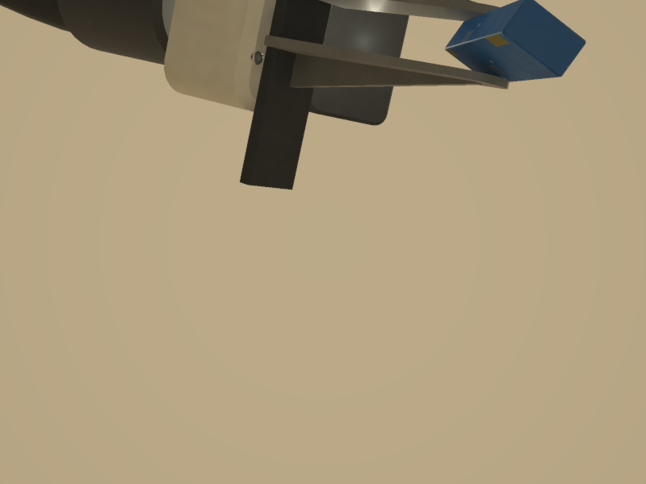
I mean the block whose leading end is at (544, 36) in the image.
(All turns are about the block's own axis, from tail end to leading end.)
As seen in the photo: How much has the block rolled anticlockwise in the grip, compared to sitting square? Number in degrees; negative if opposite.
-24

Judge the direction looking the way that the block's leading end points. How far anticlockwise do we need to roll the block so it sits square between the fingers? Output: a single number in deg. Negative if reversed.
-24

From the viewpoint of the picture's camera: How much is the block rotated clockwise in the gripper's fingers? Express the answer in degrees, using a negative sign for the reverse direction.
24

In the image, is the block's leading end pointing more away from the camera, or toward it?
Toward

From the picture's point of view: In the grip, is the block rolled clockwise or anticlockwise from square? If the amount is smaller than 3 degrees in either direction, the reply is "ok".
Clockwise
